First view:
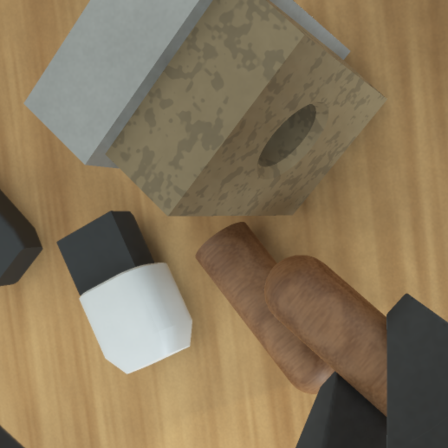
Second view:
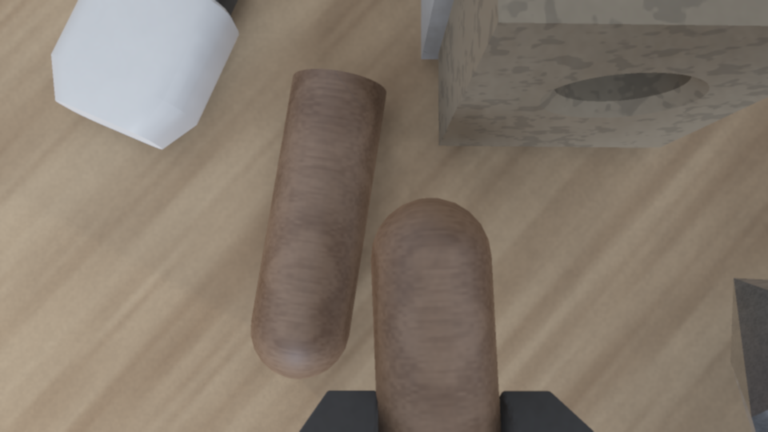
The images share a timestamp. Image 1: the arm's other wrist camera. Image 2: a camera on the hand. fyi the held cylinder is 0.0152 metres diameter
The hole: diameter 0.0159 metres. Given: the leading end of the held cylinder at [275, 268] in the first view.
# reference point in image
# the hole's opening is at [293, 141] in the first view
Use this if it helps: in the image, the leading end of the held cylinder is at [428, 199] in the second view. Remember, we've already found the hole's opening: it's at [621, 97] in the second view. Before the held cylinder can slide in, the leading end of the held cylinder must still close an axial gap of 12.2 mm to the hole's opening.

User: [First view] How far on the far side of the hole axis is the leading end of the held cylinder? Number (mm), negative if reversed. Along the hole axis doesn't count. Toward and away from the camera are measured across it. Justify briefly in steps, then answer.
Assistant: The first view: tip at [275, 268], hole at [293, 141]
The second view: tip at [428, 199], hole at [621, 97]
Let g be the gap along the axis, d the offset away from the first view's camera, and s the offset downward in the first view
s ≈ 21.3 mm
In the first view it looks 14.6 mm out along the axis: 0.93 g + 0.37 d - 0.04 s = 14.6
In the second view it looks -23.5 mm across the axis (right is positive): -0.61 d - 0.79 s = -23.5
Solving: g = 12.3 mm, d = 10.9 mm
=> 10.9
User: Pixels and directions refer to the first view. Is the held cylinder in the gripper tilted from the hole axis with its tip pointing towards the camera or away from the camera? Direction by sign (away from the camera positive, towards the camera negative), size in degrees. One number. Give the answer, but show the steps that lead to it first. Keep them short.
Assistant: If it were straight, the held cylinder would be seen about 75° from end-on
It's seen about 75° from end-on
Its rear end leans 75 - 75 = 0°
=> 0
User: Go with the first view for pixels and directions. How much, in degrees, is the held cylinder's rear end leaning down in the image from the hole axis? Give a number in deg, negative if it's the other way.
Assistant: -3
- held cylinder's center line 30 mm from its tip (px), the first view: [382, 362]
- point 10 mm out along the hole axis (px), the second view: [623, 178]
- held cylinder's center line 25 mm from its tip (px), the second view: [437, 399]
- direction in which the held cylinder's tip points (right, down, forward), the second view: [-0.04, -1.00, 0.09]
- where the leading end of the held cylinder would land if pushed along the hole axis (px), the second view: [428, 105]
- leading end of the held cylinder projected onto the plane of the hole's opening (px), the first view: [235, 229]
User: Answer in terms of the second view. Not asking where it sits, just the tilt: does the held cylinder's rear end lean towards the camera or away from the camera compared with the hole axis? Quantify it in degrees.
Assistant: away, 2°
